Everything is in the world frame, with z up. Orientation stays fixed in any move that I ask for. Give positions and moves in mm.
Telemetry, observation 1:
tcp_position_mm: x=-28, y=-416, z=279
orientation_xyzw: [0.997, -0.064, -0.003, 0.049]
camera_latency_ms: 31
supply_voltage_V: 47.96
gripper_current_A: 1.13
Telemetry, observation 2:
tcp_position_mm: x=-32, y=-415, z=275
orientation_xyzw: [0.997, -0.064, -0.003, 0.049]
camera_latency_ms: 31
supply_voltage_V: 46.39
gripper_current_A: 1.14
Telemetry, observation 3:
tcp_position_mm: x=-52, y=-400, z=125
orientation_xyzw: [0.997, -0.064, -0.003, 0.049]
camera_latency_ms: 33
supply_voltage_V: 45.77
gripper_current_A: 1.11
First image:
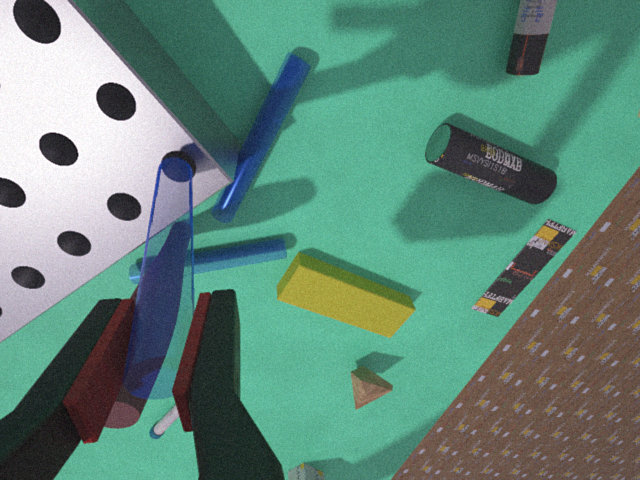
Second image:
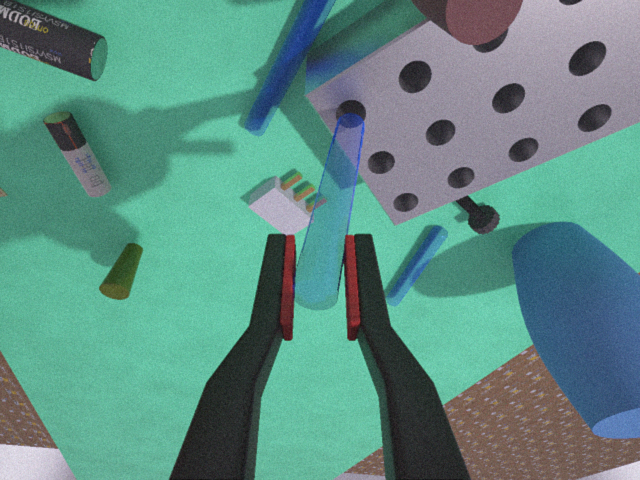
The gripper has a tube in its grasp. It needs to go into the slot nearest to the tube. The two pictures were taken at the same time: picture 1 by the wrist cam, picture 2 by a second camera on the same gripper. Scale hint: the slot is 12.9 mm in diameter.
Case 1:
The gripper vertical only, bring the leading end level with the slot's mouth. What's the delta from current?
x=0, y=0, z=-7
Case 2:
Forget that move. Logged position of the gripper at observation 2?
x=-32, y=-415, z=275
